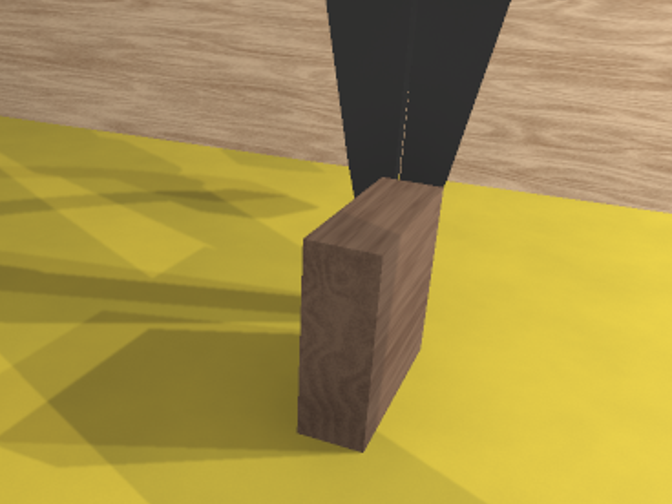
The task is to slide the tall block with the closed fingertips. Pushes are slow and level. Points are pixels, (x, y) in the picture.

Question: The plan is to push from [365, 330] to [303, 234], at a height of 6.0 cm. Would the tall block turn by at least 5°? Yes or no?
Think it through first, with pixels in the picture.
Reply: In the picture, it goes mostly up.
The center of mass is at [373, 305]. Projected to the push's height, it's at [380, 230].
The push's line passes left of the center of mass.
Pushing up, left of the center of mass, turns it clockwise.
Answer: Yes
